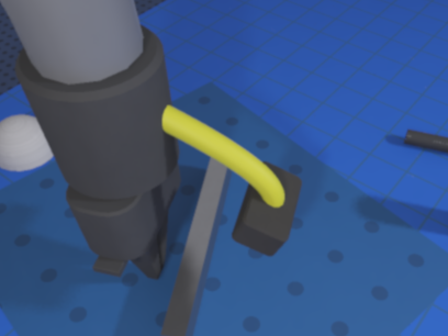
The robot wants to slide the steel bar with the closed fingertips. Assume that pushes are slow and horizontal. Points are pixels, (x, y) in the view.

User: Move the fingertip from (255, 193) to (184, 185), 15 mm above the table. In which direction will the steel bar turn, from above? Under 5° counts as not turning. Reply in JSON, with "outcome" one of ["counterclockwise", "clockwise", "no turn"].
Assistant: {"outcome": "counterclockwise"}

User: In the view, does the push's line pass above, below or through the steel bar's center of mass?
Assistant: Above it

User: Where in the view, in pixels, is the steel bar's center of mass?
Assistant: (201, 241)

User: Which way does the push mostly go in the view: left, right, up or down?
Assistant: left
